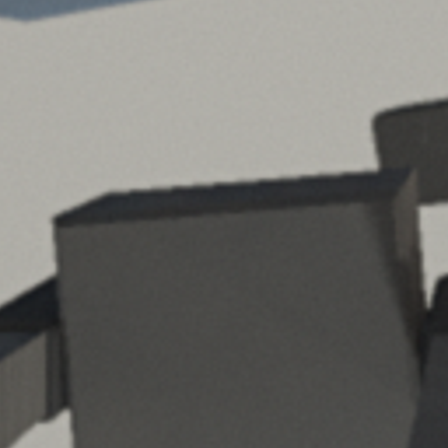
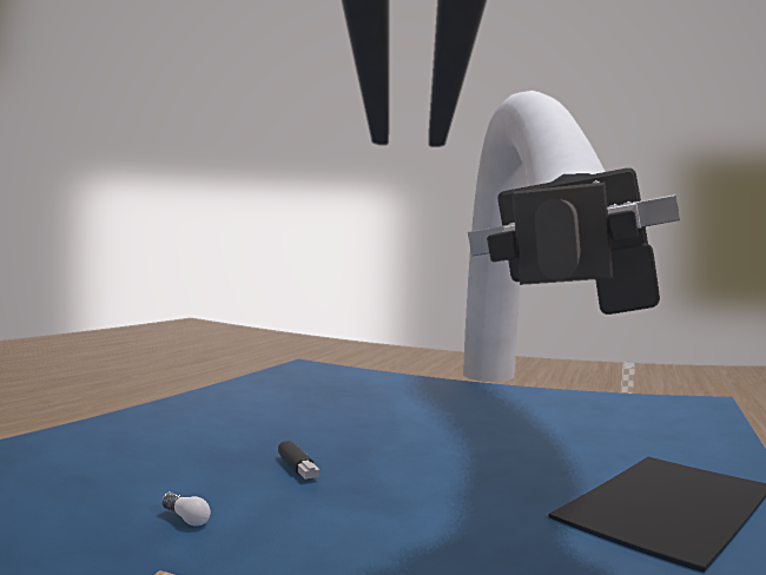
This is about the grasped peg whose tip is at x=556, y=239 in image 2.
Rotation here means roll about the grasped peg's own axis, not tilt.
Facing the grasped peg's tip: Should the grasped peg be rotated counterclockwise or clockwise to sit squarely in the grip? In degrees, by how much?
counterclockwise, 5°
